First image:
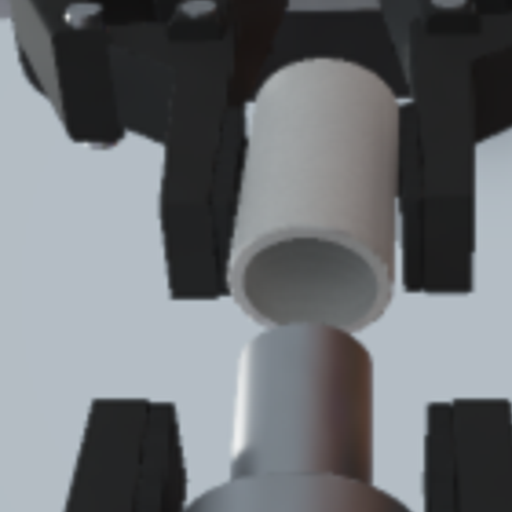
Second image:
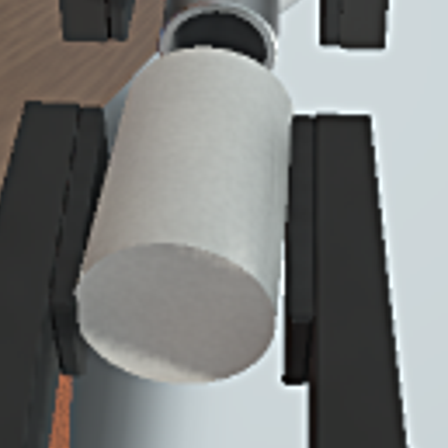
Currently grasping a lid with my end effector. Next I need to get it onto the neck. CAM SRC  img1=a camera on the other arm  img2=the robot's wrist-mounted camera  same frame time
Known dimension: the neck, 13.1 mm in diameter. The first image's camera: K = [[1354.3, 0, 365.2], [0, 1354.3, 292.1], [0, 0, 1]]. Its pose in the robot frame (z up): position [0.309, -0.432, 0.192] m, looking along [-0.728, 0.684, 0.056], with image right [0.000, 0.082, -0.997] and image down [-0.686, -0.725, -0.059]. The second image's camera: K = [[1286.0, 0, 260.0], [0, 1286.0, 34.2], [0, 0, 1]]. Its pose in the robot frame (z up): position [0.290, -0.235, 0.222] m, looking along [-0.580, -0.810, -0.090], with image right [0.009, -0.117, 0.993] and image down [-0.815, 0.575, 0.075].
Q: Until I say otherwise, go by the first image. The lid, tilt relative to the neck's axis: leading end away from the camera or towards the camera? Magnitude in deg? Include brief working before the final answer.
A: Leading end at [310, 286]
20 mm back along its center line: [323, 159]
If it were straight, that would be at [315, 159]
The difference has a component of 0.0 px towards the camera
At about 6.65 px/mm, that's 0.0 / 6.65 = 0.0 mm
Its tail end leans asin(0.0 / 20) = 0° that way
Answer: 0°
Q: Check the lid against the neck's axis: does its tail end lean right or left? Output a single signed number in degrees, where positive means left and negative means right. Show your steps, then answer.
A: Leading end at [310, 286]
20 mm back along its center line: [323, 159]
If it were straight, that would be at [315, 159]
The difference has a component of 7.9 px right
At about 8.79 px/mm, that's 7.9 / 8.79 = 0.9 mm
Its tail end leans asin(0.9 / 20) = 3° that way, so its leading end points left
Answer: -3
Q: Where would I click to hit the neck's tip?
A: [306, 365]
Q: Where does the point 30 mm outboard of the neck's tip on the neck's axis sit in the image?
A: [314, 163]
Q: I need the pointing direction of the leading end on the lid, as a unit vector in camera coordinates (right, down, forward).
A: [-0.05, 0.73, -0.69]
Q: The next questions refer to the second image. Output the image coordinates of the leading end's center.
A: [210, 114]
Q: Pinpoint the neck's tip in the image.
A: [217, 51]
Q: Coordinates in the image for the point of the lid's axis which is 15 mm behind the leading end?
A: [192, 216]
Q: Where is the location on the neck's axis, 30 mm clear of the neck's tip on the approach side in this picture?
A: [196, 249]
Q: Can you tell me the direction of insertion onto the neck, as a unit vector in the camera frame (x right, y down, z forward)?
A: [0.04, -0.58, 0.81]
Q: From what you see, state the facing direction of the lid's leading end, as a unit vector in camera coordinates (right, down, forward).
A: [0.08, -0.58, 0.81]
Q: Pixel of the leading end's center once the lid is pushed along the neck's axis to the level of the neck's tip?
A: [217, 52]
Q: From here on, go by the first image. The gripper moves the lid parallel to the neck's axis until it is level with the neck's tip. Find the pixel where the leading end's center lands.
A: [307, 365]
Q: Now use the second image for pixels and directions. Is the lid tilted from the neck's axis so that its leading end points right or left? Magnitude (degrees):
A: Right, 3°
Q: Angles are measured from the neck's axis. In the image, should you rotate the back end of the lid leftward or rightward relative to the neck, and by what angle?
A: Rightward, 3°
